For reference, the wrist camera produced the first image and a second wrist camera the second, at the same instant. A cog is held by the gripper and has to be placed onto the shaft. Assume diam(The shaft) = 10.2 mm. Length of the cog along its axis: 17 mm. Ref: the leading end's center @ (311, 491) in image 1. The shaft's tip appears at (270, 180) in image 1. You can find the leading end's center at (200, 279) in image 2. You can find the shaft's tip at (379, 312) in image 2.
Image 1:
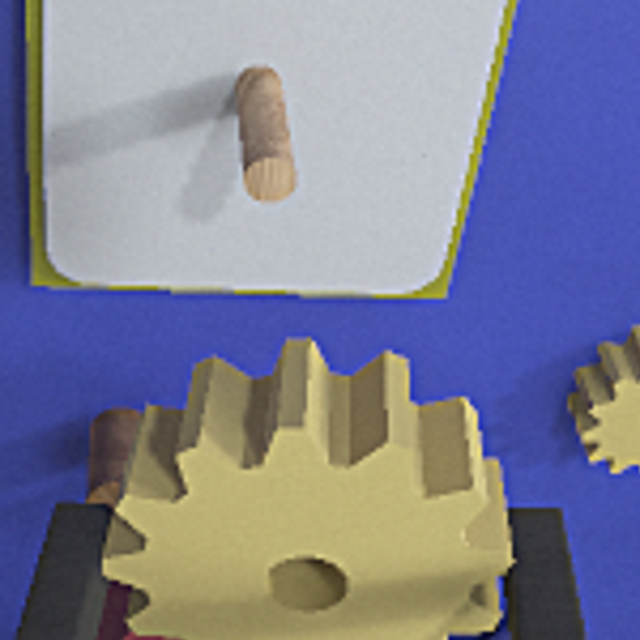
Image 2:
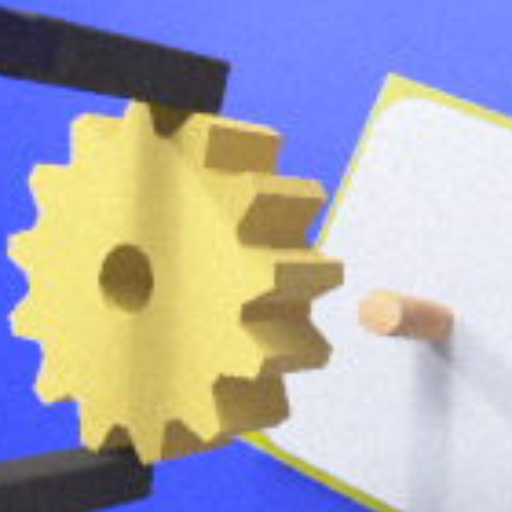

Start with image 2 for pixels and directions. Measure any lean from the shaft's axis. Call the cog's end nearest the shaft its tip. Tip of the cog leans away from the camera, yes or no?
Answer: No

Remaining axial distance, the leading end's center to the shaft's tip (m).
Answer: 0.0769 m

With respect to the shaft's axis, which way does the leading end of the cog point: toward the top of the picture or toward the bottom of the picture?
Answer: up

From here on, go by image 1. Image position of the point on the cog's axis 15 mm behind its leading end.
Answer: (307, 572)

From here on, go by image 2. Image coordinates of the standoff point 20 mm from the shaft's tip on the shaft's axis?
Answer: (343, 305)

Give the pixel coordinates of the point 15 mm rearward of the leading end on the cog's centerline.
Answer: (135, 280)

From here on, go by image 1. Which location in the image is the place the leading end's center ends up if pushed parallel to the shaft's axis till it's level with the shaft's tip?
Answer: (270, 181)

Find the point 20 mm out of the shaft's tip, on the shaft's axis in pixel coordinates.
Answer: (278, 242)

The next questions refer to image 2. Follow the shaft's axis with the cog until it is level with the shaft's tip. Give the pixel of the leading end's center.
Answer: (379, 312)

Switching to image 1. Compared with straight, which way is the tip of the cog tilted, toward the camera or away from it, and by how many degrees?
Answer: Away from the camera, 7°

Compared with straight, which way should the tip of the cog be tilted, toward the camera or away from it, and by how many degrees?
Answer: Toward the camera, 7°
